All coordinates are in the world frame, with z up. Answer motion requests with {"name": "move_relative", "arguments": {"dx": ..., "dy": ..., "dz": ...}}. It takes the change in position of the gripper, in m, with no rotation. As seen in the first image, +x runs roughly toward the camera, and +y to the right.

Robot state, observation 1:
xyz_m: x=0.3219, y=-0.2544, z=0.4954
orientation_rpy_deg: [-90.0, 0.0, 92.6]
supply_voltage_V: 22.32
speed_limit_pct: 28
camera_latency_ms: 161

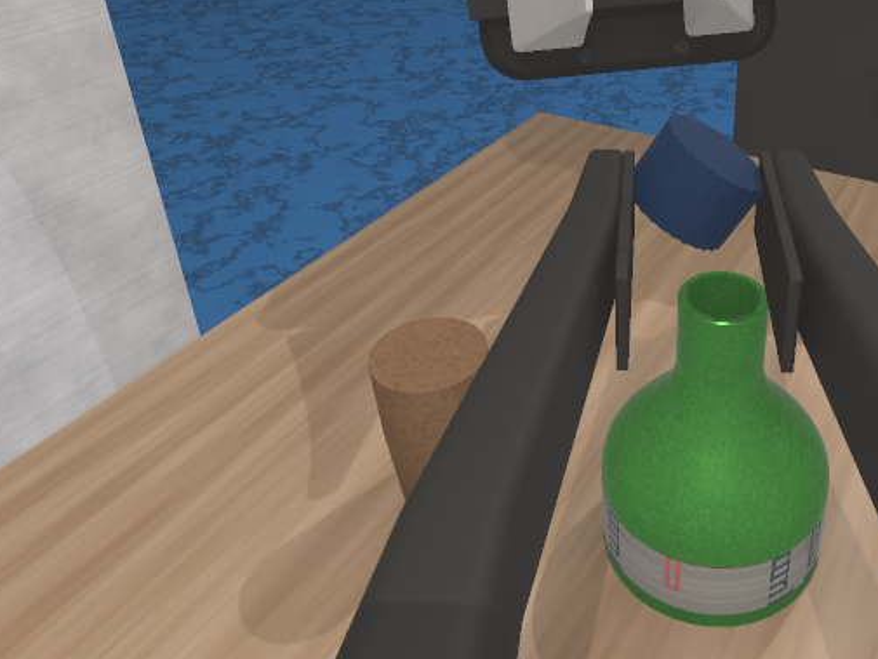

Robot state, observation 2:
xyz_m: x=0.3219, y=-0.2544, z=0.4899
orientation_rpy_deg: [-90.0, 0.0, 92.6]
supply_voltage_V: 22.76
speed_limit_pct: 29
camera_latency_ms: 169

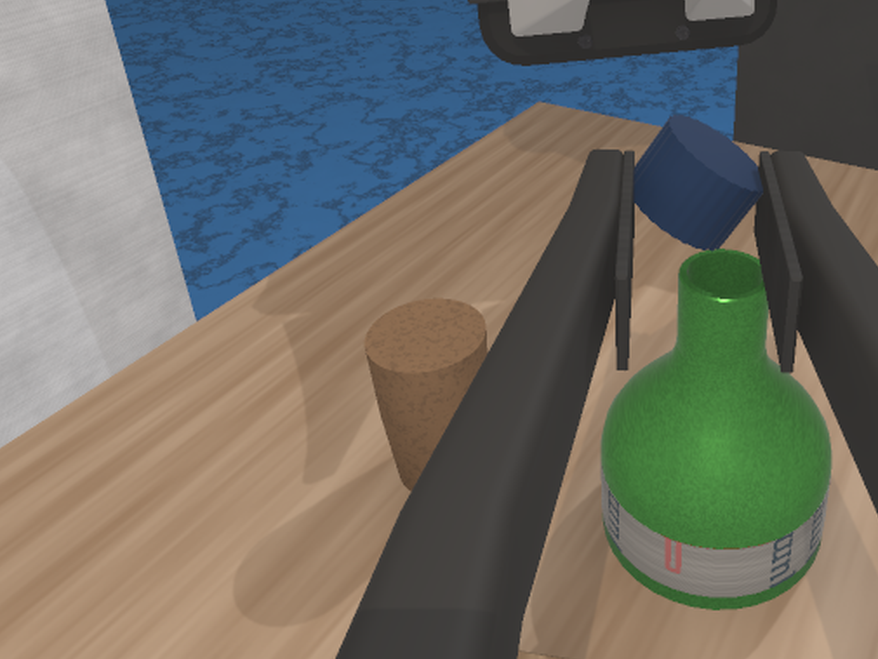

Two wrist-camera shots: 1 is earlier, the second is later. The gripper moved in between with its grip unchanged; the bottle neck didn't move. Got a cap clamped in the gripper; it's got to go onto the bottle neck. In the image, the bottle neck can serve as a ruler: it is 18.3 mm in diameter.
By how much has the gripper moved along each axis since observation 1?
x=0.0000, y=0.0000, z=-0.0055
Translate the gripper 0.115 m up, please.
{"name": "move_relative", "arguments": {"dx": 0.0000, "dy": 0.0000, "dz": 0.1150}}
